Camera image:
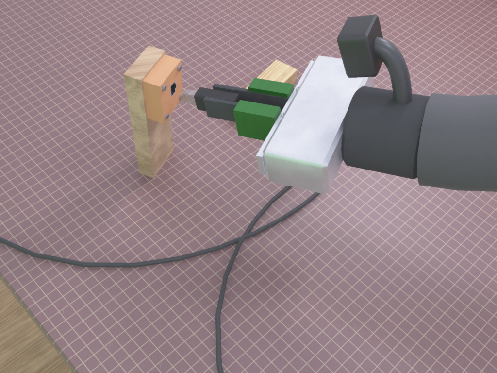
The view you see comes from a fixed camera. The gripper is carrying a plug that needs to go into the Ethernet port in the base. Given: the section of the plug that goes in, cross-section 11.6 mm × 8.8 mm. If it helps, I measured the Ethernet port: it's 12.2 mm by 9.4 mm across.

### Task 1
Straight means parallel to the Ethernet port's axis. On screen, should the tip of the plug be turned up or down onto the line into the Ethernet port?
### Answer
up
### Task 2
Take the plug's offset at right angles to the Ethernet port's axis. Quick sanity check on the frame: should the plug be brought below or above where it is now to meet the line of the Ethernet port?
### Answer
Above
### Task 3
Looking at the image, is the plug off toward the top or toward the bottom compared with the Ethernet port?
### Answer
It's off toward the bottom of the image.
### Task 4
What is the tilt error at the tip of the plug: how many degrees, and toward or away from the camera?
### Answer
9° away from the camera
